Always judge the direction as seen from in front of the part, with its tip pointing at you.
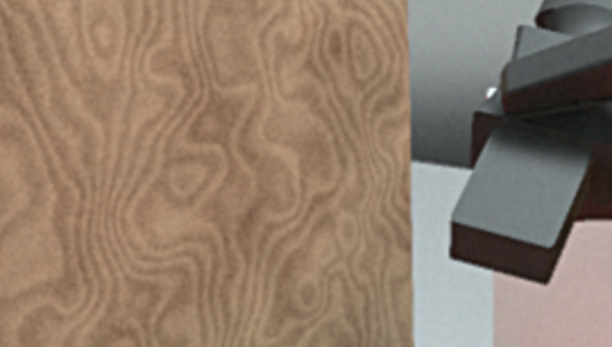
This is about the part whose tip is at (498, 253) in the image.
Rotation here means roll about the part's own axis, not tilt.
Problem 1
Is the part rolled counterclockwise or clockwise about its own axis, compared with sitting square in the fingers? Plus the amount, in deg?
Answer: clockwise, 15°
